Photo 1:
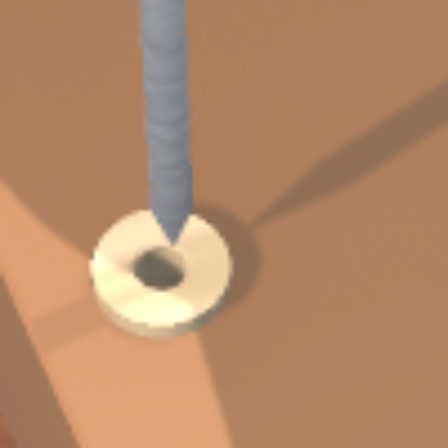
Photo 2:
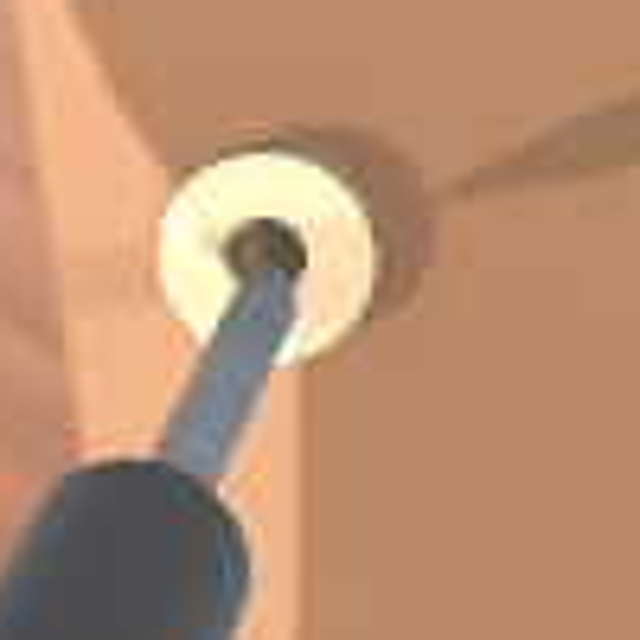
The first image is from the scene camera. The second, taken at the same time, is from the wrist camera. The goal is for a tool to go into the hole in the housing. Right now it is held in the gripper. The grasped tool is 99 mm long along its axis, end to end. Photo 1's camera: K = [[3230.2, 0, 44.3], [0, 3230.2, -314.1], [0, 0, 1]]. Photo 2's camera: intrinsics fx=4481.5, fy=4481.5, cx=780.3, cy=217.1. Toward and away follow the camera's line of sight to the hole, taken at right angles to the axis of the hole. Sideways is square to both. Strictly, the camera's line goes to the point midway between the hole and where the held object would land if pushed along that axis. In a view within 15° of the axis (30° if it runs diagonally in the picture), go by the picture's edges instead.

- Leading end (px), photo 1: (173, 242)
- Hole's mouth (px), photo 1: (161, 265)
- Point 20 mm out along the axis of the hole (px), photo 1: (153, 110)
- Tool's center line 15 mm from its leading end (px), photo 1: (168, 125)
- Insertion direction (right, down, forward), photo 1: [0.05, 0.70, 0.72]
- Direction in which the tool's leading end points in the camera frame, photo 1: [0.05, 0.70, 0.72]
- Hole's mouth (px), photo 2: (266, 258)
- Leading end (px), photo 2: (279, 274)
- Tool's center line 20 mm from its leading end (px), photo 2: (211, 412)
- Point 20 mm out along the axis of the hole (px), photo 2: (198, 392)
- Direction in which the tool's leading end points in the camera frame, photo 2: [0.04, -0.29, 0.96]
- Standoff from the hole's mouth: 2.7 mm
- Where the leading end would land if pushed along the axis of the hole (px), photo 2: (287, 258)
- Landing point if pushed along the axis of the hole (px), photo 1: (173, 262)
